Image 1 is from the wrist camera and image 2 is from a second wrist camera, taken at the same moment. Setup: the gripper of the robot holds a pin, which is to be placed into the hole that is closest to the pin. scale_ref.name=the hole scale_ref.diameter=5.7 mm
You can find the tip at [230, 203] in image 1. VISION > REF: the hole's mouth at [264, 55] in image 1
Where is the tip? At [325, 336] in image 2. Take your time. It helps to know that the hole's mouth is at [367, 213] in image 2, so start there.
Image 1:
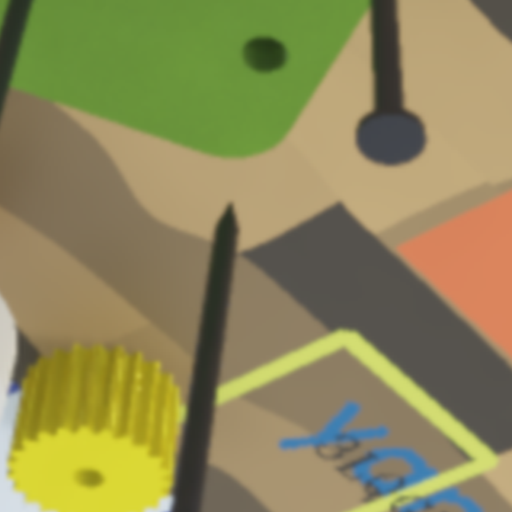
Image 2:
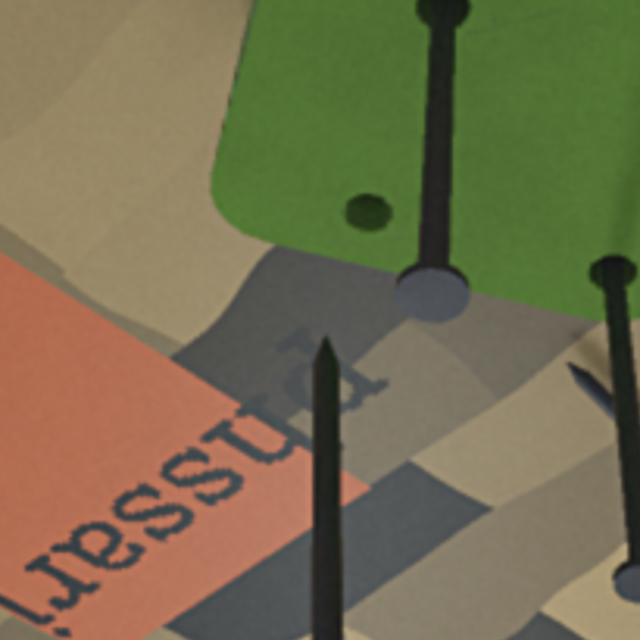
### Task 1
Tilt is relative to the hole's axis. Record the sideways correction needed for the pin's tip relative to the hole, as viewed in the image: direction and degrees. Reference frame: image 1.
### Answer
Left, 2.7°
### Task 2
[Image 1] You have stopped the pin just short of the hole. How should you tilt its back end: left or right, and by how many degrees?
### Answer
Right, 2.7°
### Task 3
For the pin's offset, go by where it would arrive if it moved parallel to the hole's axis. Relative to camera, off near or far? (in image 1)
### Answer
Far
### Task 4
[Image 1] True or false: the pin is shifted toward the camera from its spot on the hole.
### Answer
False
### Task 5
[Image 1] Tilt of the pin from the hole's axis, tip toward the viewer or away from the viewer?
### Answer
away
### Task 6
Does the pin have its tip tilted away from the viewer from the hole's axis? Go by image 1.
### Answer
yes
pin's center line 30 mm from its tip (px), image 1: [198, 424]
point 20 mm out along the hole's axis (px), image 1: [257, 175]
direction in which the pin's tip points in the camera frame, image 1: [0.08, -0.49, 0.87]
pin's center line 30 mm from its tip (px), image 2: [327, 580]
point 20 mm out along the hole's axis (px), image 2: [355, 341]
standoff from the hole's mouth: 21.8 mm
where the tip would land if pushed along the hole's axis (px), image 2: [342, 196]
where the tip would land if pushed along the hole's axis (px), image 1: [240, 70]
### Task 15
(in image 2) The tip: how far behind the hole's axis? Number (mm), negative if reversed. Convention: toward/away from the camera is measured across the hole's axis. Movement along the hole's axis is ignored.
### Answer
-2.2
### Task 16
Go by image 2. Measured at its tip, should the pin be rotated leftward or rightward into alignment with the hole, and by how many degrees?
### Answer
Rightward, 5.0°
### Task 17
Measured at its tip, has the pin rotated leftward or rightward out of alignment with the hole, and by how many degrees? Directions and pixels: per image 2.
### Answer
Leftward, 5.0°
